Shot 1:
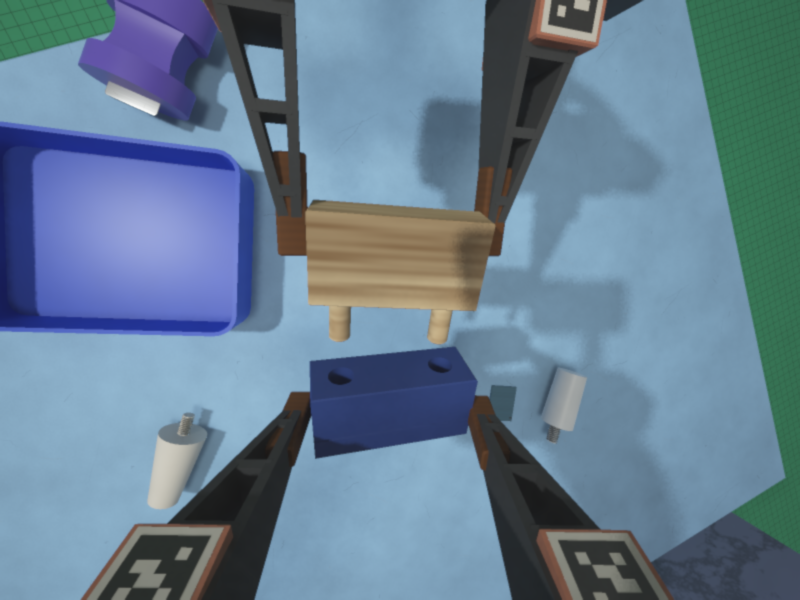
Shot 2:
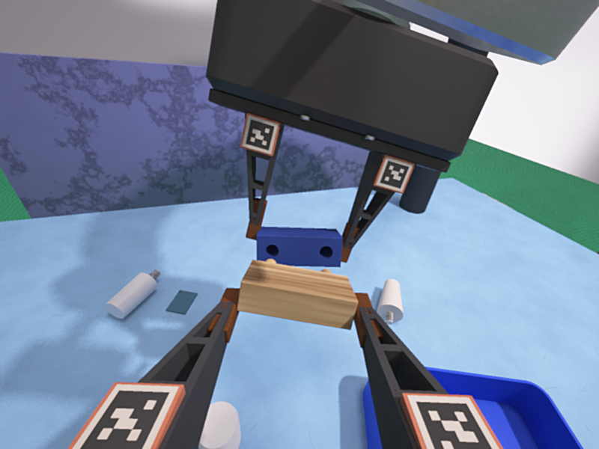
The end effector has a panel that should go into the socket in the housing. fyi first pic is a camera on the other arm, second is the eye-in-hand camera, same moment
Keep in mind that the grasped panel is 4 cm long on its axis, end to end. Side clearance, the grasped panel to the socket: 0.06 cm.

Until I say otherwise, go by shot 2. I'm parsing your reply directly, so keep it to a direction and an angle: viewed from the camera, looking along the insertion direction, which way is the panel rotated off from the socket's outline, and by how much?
clockwise 8.4°

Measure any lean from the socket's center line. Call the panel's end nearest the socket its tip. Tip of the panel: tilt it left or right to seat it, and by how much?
Left by 2.0°

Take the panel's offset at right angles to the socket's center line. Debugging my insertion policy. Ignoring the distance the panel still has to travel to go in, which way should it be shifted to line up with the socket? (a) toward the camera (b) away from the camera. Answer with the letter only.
a

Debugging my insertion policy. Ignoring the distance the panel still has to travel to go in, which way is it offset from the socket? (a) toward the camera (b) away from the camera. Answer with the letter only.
b

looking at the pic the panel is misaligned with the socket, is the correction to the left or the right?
to the right

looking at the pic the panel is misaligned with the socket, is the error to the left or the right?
to the left

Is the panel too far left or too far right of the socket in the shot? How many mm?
Left, 1.3 mm

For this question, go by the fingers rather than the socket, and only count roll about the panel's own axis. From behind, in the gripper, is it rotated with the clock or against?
with

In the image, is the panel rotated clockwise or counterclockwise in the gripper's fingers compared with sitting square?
clockwise

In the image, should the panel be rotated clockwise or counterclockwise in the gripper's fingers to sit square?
counterclockwise
